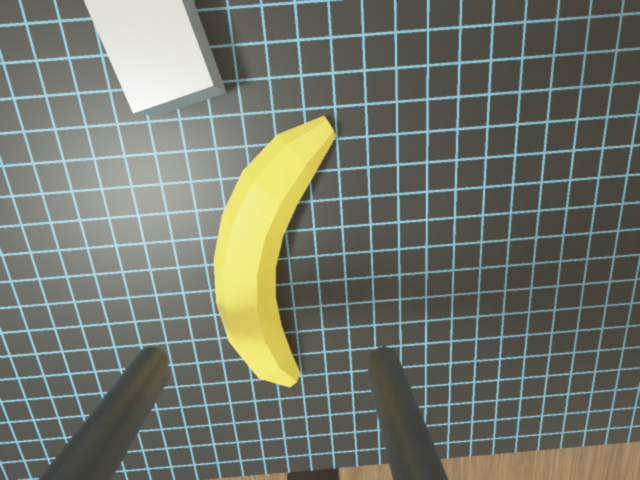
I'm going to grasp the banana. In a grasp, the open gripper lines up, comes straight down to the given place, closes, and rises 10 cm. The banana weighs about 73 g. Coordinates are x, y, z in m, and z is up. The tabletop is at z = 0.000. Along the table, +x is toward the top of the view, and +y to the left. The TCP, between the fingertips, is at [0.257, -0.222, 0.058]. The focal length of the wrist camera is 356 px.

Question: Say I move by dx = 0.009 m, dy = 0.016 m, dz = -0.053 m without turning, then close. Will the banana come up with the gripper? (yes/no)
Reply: yes

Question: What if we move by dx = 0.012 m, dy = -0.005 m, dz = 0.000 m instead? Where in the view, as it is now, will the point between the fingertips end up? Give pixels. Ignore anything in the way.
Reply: [281, 339]
